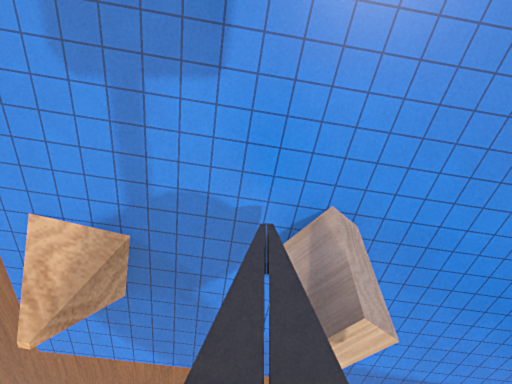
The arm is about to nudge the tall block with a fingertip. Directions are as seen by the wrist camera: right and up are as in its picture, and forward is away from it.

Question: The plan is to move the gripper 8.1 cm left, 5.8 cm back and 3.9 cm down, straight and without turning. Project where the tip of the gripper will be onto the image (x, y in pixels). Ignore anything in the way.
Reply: (28, 364)

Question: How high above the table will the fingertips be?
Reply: 9.2 cm

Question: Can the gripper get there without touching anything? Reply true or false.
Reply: true

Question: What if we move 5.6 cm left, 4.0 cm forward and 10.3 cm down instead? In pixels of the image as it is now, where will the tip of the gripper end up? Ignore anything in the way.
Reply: (176, 381)

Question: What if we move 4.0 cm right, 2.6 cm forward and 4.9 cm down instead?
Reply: (332, 305)
